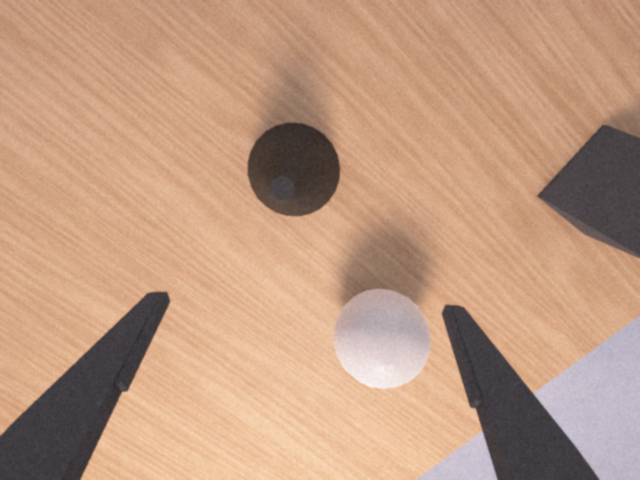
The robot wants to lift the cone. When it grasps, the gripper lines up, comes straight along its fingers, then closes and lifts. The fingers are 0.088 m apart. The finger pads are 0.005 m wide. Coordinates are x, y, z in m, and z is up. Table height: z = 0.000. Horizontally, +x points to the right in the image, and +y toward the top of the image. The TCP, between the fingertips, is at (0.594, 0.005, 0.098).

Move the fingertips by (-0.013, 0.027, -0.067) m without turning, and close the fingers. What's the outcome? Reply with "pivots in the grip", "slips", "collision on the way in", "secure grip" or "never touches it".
secure grip

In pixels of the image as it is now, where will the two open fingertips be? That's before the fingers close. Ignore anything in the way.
(195, 179) and (378, 187)

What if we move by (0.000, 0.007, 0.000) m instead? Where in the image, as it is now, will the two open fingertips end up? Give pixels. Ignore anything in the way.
(166, 276) and (445, 289)

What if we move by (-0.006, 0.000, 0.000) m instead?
(150, 295) and (423, 308)

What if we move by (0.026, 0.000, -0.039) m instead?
(268, 253) and (474, 263)

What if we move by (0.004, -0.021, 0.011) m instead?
(176, 373) and (460, 386)
